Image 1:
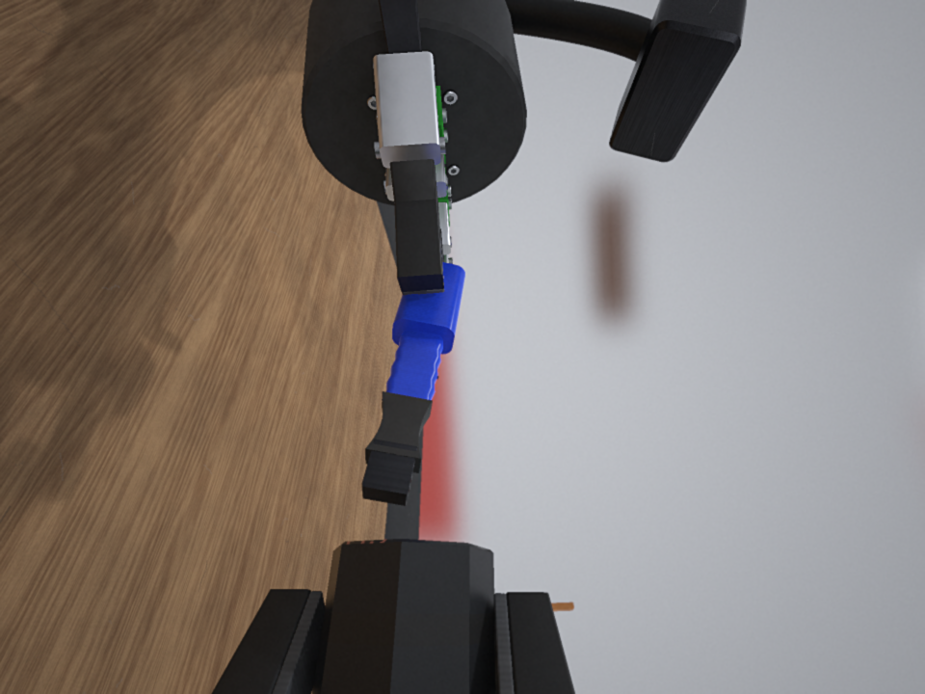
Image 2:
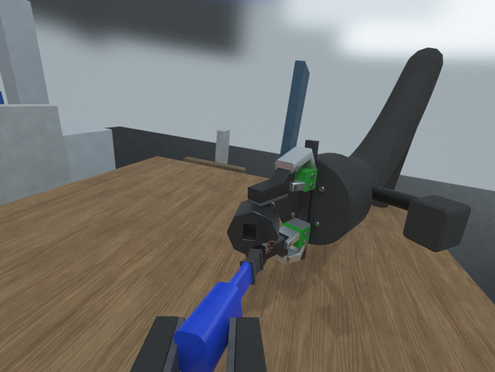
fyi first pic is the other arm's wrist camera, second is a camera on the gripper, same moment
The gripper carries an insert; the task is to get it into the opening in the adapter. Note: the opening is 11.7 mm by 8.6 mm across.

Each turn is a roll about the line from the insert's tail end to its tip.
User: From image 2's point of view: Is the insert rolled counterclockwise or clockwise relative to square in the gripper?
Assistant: counterclockwise
